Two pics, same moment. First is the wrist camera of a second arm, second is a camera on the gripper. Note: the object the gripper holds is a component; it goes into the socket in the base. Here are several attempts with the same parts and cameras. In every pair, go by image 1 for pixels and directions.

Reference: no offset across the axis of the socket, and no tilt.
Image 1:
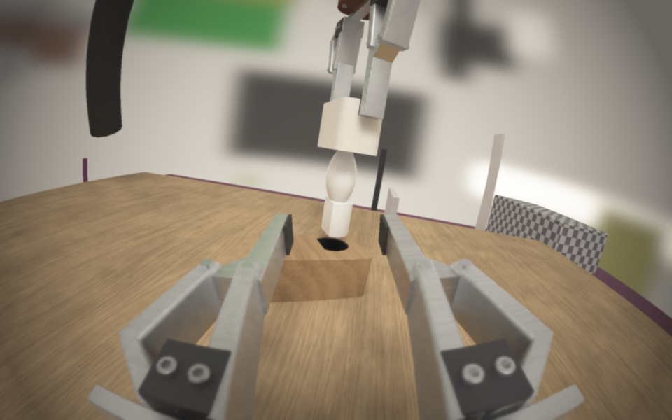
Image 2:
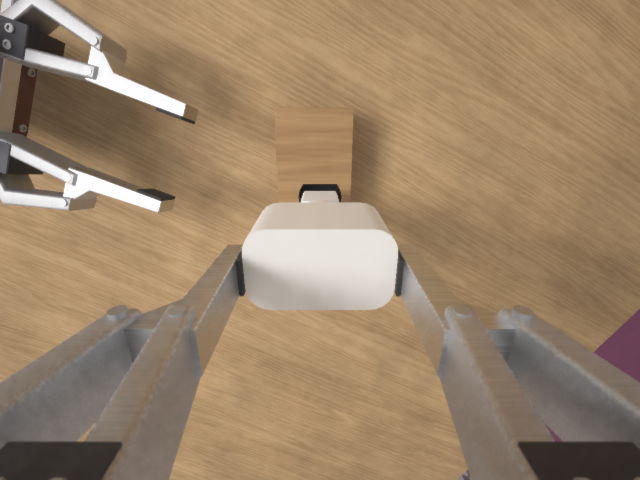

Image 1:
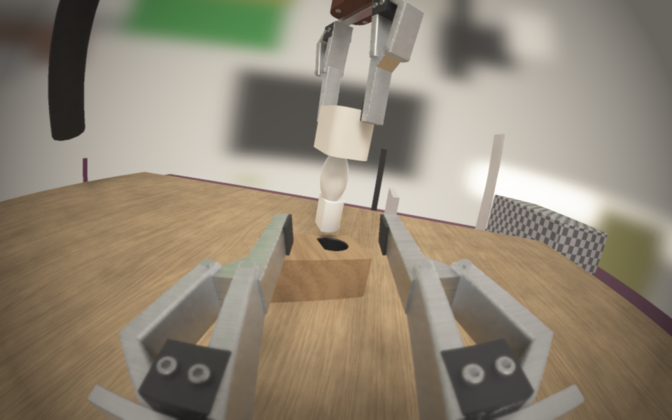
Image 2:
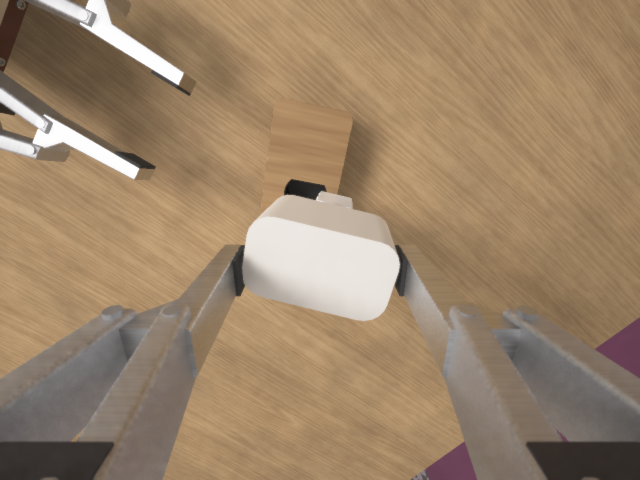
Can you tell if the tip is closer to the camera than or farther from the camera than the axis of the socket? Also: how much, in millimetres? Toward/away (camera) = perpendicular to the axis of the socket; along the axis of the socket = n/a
Farther, 19.2 mm
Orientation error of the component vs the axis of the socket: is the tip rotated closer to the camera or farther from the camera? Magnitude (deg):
Farther, 5°

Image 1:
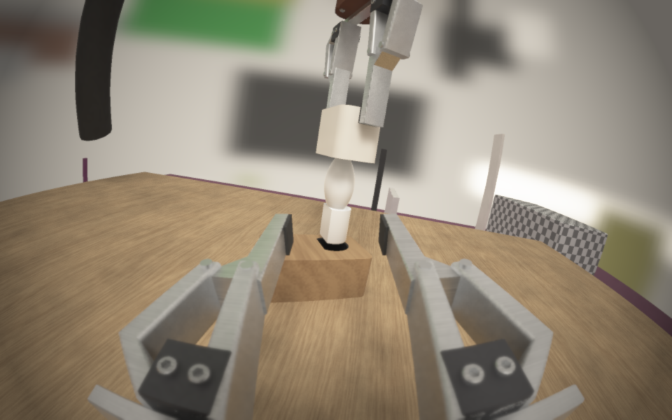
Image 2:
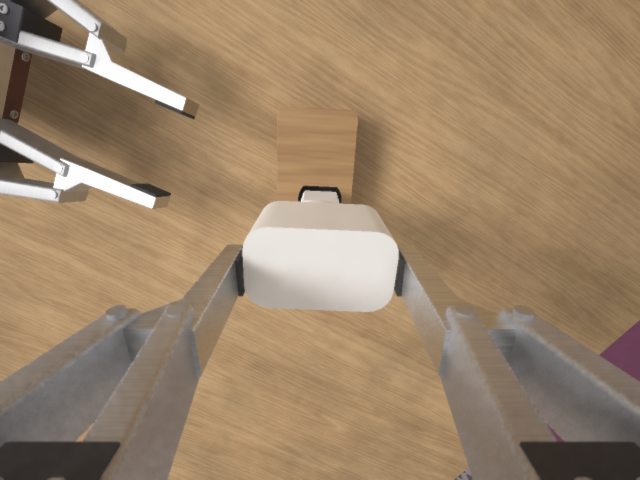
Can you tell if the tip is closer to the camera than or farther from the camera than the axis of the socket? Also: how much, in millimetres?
Closer, 0.2 mm
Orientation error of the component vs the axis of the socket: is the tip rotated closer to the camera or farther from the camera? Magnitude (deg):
0°
